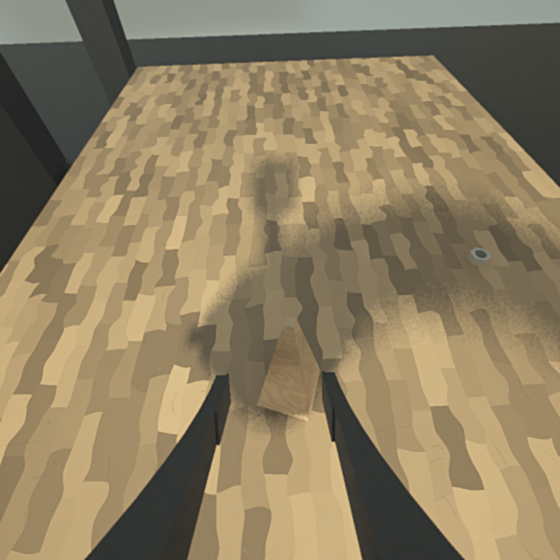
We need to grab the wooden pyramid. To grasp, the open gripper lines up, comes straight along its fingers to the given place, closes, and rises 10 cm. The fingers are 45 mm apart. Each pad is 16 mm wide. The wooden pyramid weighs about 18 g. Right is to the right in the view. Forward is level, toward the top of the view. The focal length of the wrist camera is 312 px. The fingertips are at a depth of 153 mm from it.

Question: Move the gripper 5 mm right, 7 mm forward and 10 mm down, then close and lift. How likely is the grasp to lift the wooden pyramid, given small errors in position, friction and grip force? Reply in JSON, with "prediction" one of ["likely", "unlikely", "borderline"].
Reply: {"prediction": "likely"}
